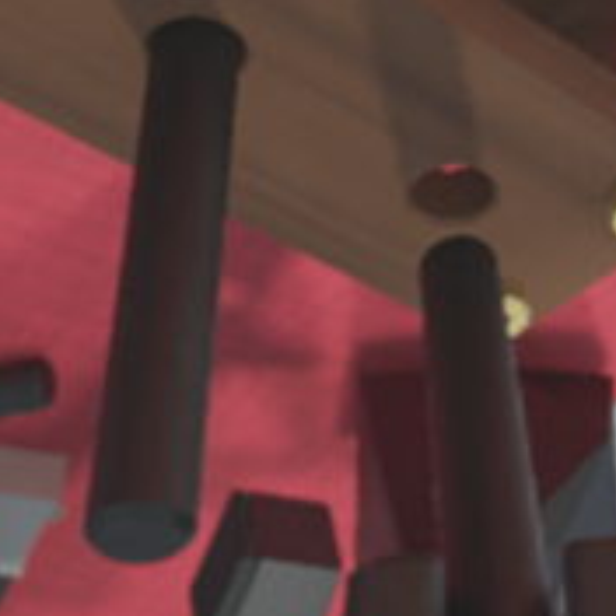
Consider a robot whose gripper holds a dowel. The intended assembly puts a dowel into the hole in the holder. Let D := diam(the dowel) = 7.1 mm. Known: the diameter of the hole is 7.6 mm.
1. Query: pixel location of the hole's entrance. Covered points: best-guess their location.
(453, 196)
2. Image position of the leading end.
(458, 266)
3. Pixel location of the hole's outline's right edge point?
(496, 194)
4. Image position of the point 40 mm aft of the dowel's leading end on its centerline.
(496, 596)
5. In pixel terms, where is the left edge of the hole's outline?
(410, 199)
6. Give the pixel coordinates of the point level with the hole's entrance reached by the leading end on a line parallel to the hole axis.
(456, 223)
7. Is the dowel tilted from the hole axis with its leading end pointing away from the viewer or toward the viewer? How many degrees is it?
Away, 22°
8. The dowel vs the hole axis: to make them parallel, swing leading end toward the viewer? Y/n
Yes
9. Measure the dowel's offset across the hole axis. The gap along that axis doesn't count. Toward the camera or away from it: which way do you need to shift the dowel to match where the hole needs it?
Toward
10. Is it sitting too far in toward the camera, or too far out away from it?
Too far out away from it
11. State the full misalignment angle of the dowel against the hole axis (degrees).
22°
